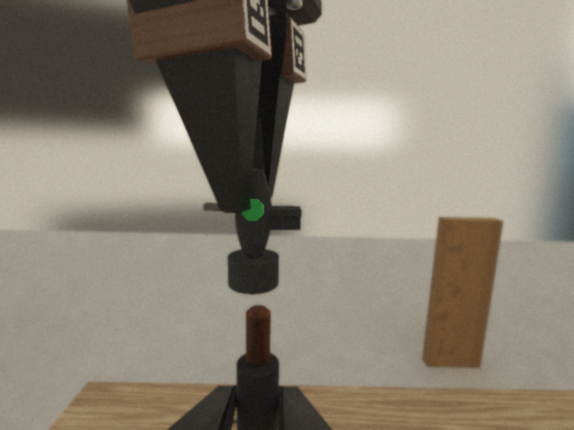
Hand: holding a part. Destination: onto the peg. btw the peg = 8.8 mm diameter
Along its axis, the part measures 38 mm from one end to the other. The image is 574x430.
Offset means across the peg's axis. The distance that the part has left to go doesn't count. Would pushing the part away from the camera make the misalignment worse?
No

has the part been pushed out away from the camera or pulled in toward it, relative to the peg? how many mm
pulled in toward the camera, 1.7 mm

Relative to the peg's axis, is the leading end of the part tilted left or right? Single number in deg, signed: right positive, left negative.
0

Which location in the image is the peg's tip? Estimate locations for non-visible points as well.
(258, 308)

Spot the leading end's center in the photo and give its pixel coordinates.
(253, 283)

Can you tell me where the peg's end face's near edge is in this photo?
(258, 313)

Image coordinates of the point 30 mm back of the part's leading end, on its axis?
(253, 195)

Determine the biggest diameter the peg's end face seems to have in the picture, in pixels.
17 px

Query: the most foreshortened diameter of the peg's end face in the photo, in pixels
8 px

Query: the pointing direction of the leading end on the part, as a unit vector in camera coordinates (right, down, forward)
[-0.02, 0.98, 0.22]

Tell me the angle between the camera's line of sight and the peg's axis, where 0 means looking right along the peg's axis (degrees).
64 deg

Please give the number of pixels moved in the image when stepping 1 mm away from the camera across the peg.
1.3

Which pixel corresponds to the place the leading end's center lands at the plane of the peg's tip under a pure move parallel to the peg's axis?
(253, 311)
